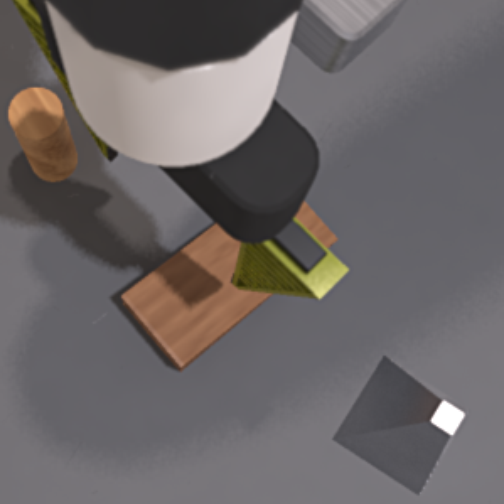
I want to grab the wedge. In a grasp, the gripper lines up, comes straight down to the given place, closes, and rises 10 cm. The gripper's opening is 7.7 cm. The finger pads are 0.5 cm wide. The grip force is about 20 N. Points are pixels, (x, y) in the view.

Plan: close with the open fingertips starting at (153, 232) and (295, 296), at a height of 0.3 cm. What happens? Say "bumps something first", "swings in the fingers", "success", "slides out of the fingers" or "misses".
success
